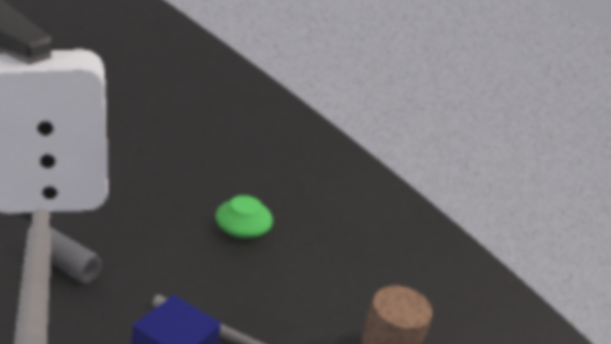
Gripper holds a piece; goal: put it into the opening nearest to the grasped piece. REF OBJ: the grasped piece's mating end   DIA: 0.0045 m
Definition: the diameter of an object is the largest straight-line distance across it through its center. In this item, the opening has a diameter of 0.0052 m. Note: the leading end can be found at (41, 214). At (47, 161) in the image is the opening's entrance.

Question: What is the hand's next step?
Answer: Shift the piece 1.7 mm to the near side. Then slide it straight in.
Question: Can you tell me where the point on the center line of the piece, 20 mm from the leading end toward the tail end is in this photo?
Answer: (37, 257)
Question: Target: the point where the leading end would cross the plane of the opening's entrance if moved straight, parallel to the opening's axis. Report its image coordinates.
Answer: (45, 165)
